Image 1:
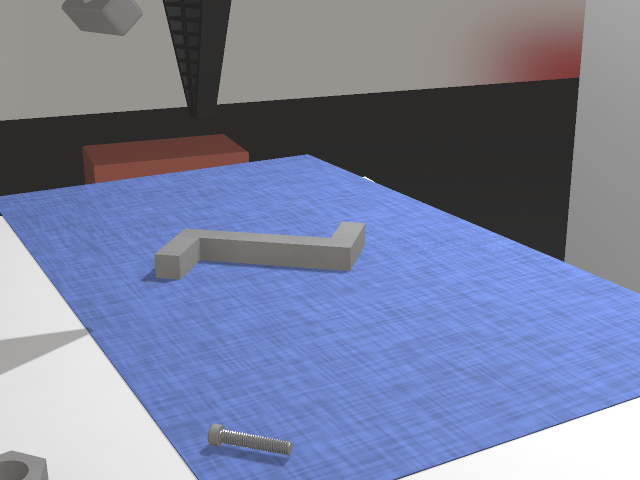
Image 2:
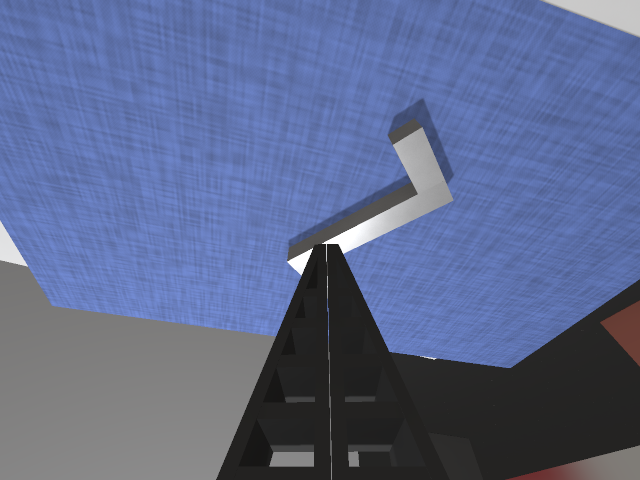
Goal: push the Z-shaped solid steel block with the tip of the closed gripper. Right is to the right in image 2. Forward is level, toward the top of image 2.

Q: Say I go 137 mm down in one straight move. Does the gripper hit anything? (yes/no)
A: no
